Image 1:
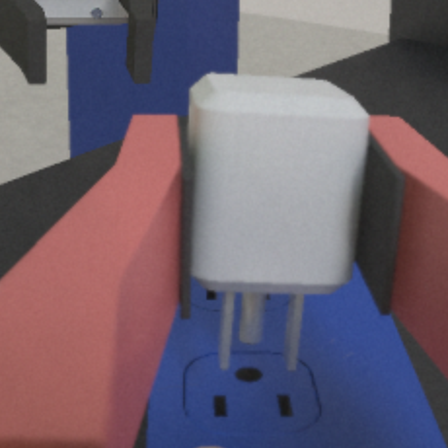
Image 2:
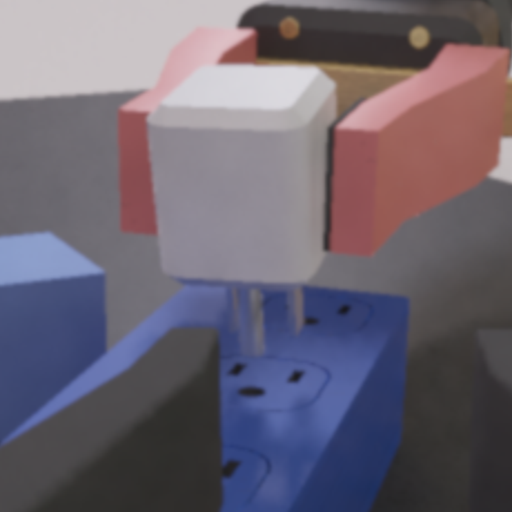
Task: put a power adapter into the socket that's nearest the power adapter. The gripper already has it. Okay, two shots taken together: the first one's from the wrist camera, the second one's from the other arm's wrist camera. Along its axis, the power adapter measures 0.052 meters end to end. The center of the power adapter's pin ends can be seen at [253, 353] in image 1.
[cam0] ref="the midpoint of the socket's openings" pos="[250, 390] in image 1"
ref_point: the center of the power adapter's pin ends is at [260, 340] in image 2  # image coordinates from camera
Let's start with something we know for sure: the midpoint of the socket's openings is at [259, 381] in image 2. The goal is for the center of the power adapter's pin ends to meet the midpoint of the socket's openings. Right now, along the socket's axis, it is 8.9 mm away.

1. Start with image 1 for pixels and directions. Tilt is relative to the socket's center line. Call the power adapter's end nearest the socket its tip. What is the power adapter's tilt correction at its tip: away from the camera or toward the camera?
The tip needs 8° away from the camera.
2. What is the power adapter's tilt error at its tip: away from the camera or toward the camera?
The tip is off by 8° toward the camera.
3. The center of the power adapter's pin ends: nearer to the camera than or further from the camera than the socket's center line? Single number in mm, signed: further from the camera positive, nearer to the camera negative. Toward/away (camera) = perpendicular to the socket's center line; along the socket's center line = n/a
0.2
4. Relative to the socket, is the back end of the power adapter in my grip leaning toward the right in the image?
Yes
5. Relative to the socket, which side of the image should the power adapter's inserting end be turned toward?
Right
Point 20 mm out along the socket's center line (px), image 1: [256, 304]
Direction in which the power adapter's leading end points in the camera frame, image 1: [-0.05, 0.97, 0.22]
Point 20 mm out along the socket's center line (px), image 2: [261, 288]
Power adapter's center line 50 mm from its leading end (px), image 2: [243, 97]
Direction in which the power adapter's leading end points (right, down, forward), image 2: [0.02, 0.88, 0.48]
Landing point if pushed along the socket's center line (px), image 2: [259, 381]
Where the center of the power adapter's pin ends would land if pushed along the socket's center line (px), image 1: [250, 390]
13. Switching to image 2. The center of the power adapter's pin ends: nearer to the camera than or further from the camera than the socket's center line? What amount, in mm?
Nearer, 0.1 mm
